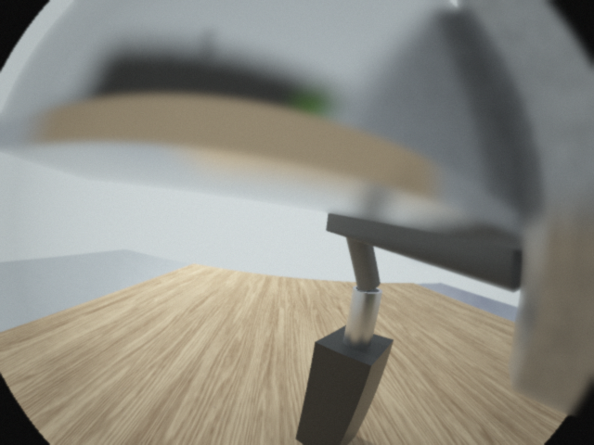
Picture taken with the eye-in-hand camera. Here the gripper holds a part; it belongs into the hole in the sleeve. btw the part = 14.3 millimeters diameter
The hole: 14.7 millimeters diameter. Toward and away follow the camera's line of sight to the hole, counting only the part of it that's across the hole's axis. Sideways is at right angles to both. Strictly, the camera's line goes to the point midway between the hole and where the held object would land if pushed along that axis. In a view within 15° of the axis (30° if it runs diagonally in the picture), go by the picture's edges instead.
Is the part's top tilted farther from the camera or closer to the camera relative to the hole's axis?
closer

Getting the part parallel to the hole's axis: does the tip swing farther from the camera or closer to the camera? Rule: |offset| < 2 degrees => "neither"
closer

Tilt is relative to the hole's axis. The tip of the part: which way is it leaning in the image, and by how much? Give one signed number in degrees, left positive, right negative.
-18°

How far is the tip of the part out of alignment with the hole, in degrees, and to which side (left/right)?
18 degrees, right

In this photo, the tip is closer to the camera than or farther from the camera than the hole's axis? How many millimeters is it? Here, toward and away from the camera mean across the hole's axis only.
Unclear from this view: somewhere between 9 mm closer and 2 mm farther. I'd look again from closer, or from another side.

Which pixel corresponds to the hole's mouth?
x=367, y=289

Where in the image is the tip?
x=368, y=285

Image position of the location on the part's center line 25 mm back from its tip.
x=360, y=246

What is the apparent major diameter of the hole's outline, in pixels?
24 px

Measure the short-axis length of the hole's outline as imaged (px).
6 px

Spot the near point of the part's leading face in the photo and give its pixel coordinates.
x=368, y=291

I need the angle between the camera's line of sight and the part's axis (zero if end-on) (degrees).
64 degrees

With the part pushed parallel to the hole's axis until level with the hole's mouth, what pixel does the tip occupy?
x=368, y=289

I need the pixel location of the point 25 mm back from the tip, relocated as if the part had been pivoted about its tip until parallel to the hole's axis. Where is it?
x=374, y=244

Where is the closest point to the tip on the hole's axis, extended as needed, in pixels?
x=368, y=285
